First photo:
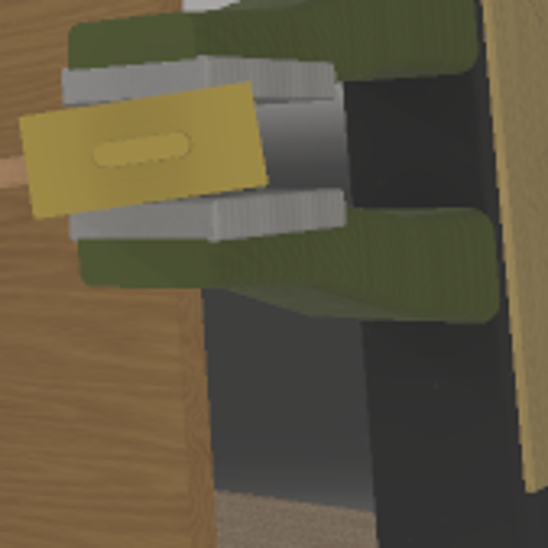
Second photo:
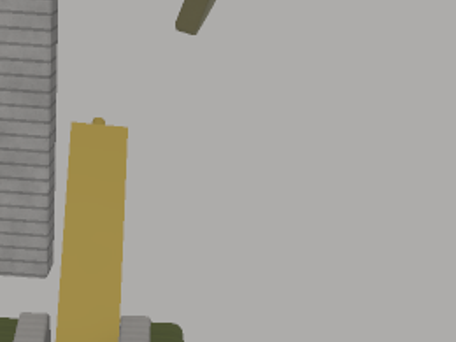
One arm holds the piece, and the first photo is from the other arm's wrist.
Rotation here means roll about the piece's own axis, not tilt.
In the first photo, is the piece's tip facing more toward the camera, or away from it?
toward
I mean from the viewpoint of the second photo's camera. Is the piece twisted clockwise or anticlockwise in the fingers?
clockwise
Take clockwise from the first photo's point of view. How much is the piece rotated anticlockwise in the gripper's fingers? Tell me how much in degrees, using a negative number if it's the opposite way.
6
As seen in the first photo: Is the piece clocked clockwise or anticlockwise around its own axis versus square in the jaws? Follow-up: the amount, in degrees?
6° anticlockwise
